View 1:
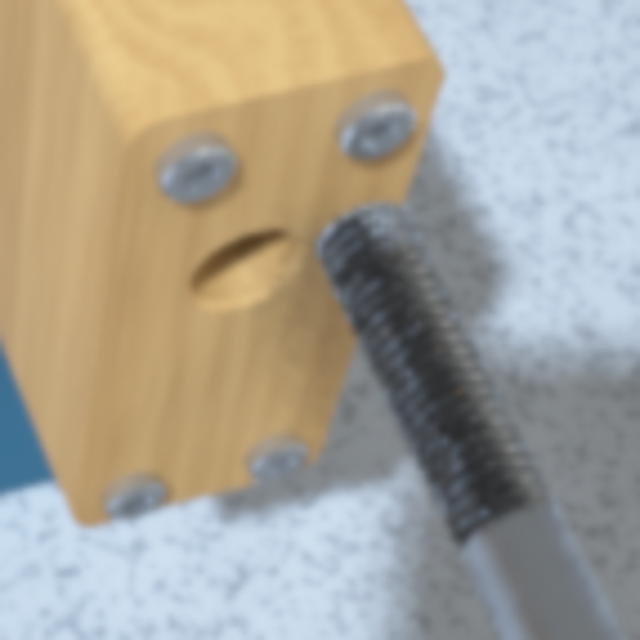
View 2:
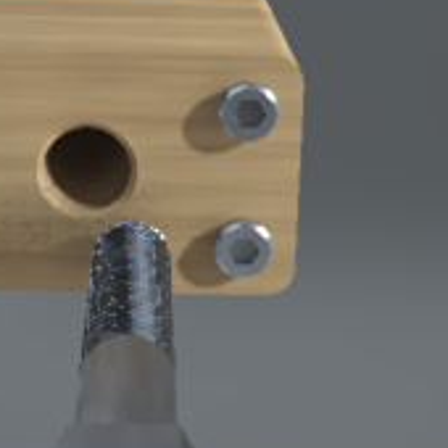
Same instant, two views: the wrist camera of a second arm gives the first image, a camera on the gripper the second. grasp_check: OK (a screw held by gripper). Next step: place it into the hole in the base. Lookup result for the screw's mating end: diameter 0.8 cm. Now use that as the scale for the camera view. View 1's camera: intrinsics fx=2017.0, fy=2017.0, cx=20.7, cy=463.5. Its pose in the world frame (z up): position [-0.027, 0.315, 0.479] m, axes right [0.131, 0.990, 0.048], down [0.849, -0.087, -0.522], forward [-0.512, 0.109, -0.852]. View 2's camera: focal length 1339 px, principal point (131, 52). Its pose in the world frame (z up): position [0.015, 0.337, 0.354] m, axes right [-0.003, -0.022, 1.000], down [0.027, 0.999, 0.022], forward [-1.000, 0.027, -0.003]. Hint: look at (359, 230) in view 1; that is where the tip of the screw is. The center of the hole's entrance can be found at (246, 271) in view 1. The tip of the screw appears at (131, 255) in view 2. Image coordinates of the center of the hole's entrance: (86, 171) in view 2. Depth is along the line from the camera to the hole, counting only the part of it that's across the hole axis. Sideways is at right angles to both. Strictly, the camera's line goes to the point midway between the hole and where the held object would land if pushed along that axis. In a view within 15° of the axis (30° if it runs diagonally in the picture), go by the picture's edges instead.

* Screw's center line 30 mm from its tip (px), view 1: (517, 548)
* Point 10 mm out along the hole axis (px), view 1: (294, 368)
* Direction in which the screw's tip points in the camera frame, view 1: [-0.30, -0.82, 0.48]
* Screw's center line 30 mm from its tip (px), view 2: (127, 385)
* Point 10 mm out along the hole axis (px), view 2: (82, 203)
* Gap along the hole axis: 2.0 mm
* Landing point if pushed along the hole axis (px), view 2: (131, 248)
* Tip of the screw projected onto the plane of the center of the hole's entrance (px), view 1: (349, 211)
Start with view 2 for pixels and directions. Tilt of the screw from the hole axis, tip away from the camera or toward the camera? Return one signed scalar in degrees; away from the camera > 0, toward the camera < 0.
+1.4
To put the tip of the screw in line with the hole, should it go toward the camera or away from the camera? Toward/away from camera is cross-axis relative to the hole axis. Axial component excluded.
Toward
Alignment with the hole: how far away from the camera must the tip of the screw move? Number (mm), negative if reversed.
-8.0
